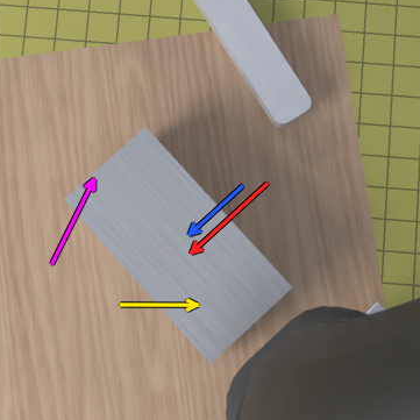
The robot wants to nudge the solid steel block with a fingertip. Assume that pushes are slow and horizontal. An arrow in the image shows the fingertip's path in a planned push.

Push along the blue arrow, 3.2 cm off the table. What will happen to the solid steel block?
It slides along with almost no turn.
